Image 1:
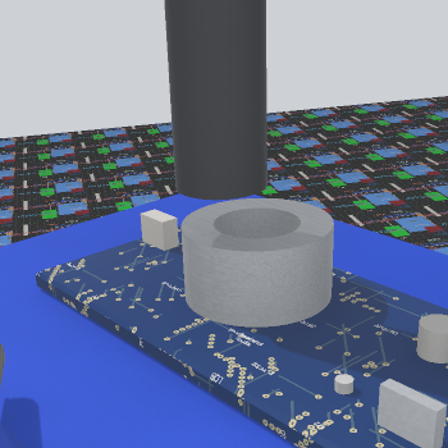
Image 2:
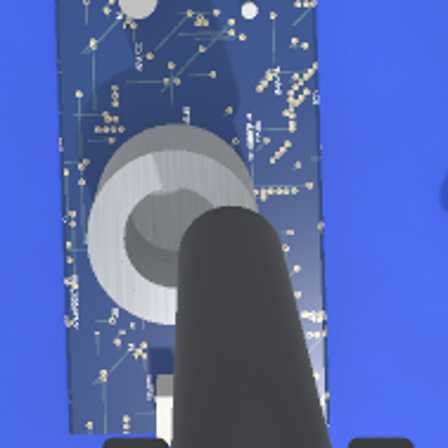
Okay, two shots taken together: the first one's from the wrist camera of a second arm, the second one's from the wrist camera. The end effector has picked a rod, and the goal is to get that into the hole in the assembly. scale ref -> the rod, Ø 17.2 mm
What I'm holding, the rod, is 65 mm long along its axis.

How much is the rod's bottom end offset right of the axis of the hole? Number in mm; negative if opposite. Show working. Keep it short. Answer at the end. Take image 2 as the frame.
Tip at [230, 258], hole at [174, 237]
Gap along the axis ≈ 10.1 mm
Pushed straight in, it lands at [228, 232]
Its miss has a component of 54.2 px right
Scale that way ≈ 5.75 px/mm
Offset = 54.2 / 5.75 = 9.4 mm
So: 9.4
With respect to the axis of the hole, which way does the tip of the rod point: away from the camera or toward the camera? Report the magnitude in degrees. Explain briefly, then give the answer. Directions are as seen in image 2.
Tip at [230, 258]
30 mm back along its center line: [241, 364]
If it were straight, that would be at [241, 364]
The difference has a component of 0.0 px toward the camera
At about 7.9 px/mm, that's 0.0 / 7.9 = 0.0 mm
Its back end leans asin(0.0 / 30) = 0° that way
So: 0 deg
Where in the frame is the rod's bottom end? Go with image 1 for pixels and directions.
[221, 185]
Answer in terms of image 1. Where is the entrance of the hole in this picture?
[256, 222]
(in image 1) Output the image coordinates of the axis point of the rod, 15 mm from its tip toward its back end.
[218, 104]
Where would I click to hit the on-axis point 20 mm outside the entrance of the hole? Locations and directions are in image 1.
[255, 122]
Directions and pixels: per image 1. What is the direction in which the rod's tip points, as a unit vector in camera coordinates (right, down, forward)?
[0.05, 0.89, 0.44]
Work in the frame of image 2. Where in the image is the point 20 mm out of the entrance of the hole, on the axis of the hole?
[171, 293]
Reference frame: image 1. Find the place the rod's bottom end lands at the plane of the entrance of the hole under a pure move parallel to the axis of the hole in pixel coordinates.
[223, 235]
